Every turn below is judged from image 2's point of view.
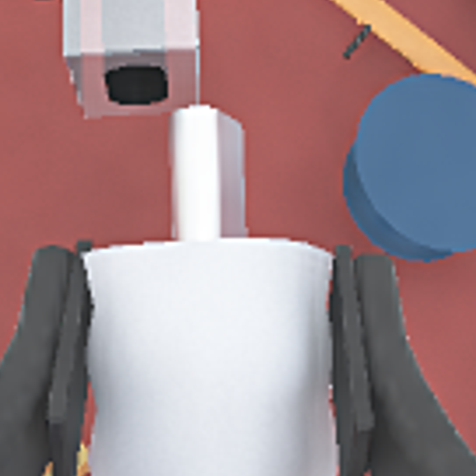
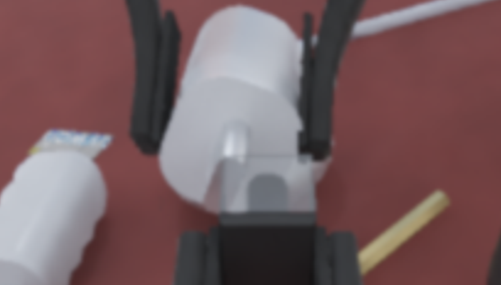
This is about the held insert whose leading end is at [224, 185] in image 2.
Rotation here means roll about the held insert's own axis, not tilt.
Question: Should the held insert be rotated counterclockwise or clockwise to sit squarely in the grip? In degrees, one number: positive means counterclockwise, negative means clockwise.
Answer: +21
